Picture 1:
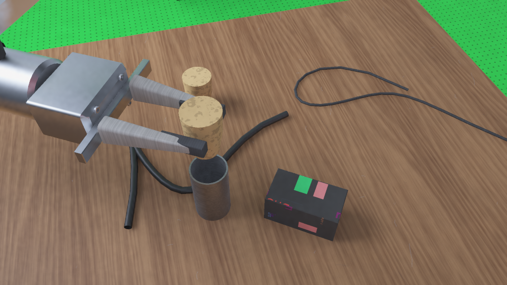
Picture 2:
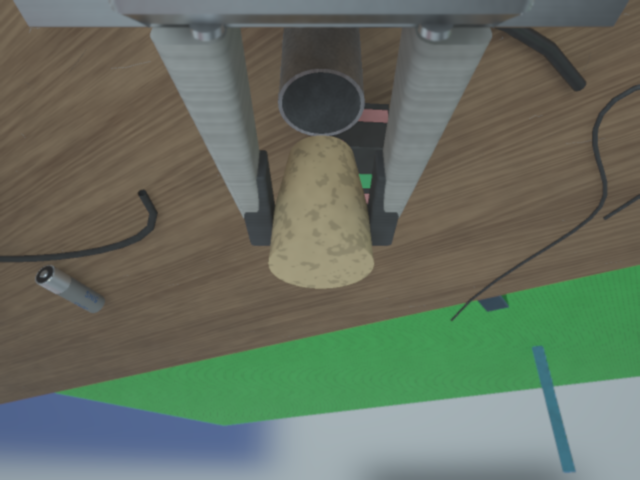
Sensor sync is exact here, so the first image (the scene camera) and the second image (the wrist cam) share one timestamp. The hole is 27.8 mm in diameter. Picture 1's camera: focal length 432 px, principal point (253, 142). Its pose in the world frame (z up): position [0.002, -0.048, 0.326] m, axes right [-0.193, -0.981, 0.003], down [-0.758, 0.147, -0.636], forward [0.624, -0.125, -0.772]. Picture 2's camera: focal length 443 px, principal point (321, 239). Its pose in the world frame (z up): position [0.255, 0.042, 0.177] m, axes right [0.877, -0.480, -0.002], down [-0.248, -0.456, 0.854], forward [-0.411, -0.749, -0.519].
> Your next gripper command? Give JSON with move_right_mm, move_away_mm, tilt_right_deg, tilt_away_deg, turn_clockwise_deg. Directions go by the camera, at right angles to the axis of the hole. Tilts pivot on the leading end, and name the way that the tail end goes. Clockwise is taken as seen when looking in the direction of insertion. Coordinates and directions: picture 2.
{"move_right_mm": 0.0, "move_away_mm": 0.1, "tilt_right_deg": 0, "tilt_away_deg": 0, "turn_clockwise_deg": 0}
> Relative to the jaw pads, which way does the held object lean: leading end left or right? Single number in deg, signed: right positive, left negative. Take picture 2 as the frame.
0
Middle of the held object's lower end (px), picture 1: (205, 148)
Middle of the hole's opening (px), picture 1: (208, 168)
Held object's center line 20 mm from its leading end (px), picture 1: (203, 130)
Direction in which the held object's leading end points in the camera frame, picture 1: [0.00, 0.64, 0.77]
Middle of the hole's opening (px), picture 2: (321, 105)
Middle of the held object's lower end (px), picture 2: (321, 158)
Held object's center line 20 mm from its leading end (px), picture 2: (321, 209)
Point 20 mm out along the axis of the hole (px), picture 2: (321, 147)
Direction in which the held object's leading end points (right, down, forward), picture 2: [0.00, -0.85, 0.52]
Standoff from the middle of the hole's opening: 24.9 mm
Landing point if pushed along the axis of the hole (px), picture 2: (321, 105)
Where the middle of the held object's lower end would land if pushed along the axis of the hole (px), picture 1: (208, 168)
